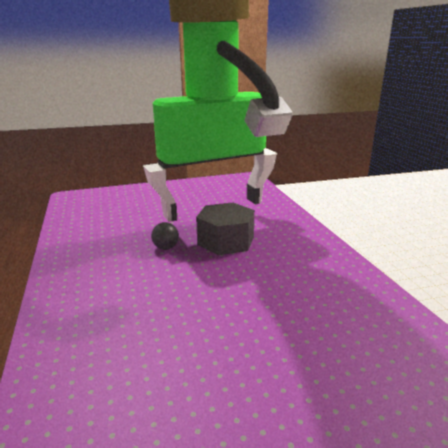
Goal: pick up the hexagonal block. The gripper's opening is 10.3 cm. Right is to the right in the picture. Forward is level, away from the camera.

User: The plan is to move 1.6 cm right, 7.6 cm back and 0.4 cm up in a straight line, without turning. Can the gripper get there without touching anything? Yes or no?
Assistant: No
